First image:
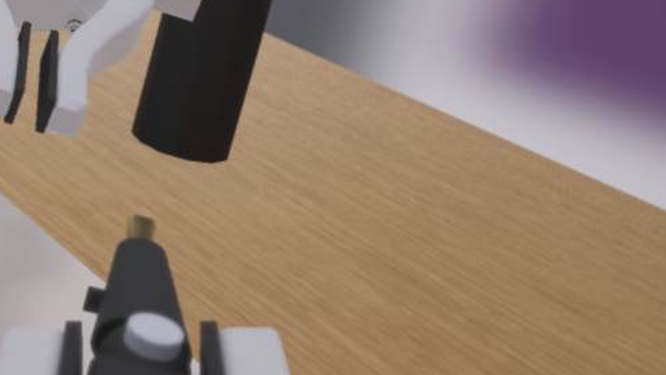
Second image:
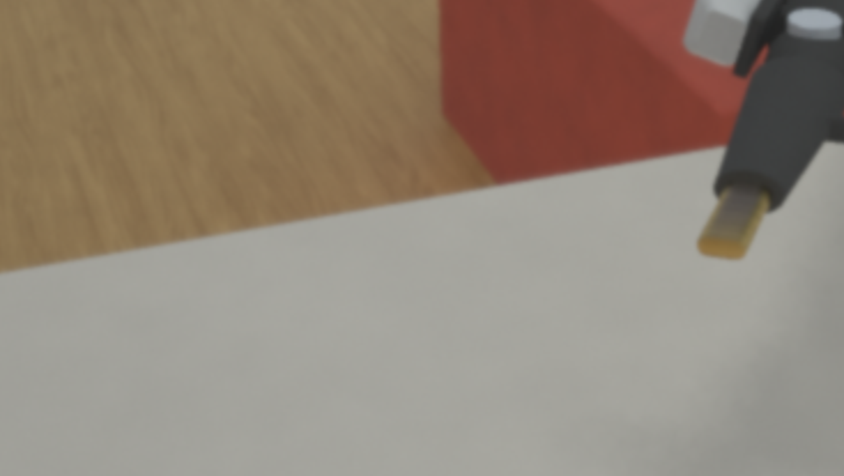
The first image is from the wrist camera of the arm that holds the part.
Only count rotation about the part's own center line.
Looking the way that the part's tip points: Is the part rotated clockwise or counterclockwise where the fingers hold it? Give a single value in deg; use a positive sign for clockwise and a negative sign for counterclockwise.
14.7
